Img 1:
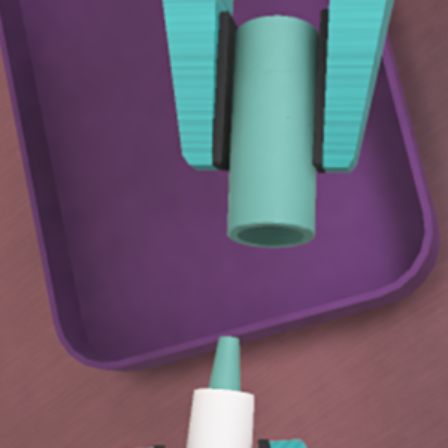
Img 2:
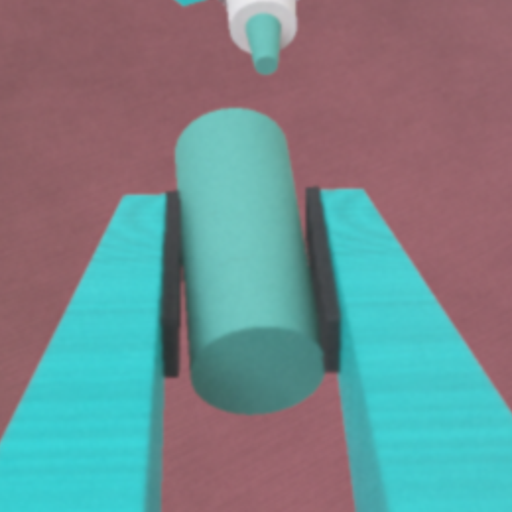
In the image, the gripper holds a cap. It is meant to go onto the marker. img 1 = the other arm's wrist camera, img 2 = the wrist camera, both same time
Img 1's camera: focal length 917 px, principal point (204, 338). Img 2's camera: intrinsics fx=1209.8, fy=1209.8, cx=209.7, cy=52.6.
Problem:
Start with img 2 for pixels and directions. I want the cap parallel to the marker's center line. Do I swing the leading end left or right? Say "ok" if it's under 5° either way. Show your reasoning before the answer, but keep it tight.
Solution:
Leading end at (231, 150)
30 mm back along its center line: (248, 295)
If it were straight, that would be at (237, 296)
The difference has a component of 11.9 px right
At about 7.33 px/mm, that's 11.9 / 7.33 = 1.6 mm
Its rear end leans asin(1.6 / 30) = 3° that way, so its leading end points left
So: ok
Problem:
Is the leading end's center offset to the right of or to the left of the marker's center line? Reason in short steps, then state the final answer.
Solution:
Leading end at (231, 150), marker at (266, 65)
Gap along the axis ≈ 21.3 mm
Pushed straight on, it lands at (227, 67)
Its miss has a component of 38.6 px left
Scale that way ≈ 5.87 px/mm
Offset = 38.6 / 5.87 = 6.6 mm
So: Left
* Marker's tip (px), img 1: (229, 338)
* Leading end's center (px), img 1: (270, 236)
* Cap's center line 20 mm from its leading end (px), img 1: (273, 141)
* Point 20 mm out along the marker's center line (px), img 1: (238, 241)
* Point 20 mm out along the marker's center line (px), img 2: (272, 142)
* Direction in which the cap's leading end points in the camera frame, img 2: [-0.07, -0.59, 0.80]
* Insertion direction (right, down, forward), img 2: [-0.01, -0.60, 0.80]
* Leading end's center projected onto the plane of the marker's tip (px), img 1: (262, 340)
